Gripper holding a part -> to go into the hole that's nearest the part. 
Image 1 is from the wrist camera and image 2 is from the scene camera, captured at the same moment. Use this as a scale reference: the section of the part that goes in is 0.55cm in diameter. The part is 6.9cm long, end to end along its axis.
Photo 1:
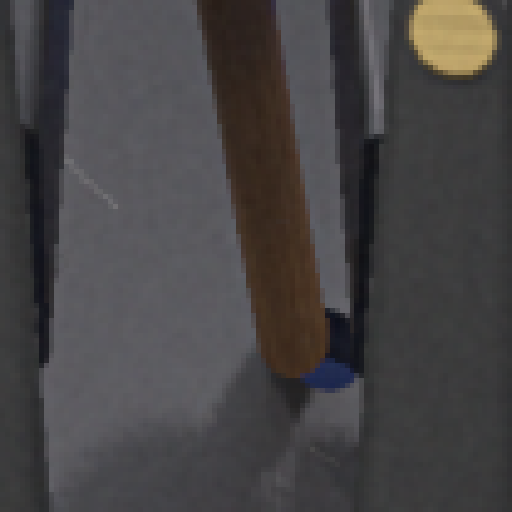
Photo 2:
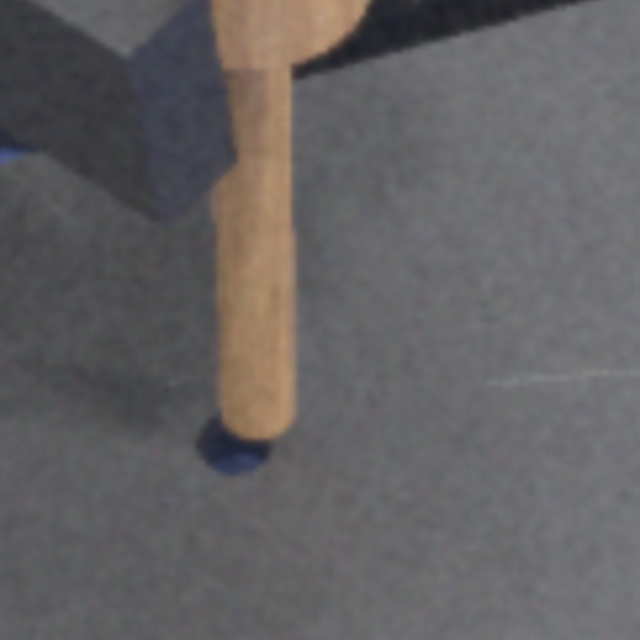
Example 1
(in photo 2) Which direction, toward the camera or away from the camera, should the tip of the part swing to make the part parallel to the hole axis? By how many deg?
away, 3°

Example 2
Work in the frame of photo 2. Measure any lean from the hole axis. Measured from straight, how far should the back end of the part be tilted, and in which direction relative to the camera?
3°, toward the camera

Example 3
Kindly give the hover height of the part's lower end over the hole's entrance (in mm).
1.5 mm

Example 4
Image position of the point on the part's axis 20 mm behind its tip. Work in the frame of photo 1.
[262, 161]

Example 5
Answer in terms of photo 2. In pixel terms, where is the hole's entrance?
[235, 442]

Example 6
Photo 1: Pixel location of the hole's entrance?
[327, 349]

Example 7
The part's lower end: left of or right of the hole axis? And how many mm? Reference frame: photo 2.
right, 2.0 mm

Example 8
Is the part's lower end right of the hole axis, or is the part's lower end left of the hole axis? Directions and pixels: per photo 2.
right

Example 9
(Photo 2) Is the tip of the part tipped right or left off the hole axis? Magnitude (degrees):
left, 4°

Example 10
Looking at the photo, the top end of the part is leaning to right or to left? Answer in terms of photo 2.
right

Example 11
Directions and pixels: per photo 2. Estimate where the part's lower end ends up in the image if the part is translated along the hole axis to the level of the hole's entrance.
[259, 420]

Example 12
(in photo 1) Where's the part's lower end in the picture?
[292, 337]

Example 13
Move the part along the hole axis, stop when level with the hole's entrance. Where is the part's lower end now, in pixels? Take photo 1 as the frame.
[293, 349]

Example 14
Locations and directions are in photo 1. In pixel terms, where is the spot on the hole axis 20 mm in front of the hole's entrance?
[323, 173]

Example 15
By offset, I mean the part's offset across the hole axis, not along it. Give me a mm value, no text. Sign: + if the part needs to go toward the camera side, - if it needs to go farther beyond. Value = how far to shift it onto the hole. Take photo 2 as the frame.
1.7

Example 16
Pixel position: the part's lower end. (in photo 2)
[257, 409]

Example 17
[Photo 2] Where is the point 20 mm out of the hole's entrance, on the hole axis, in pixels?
[213, 293]
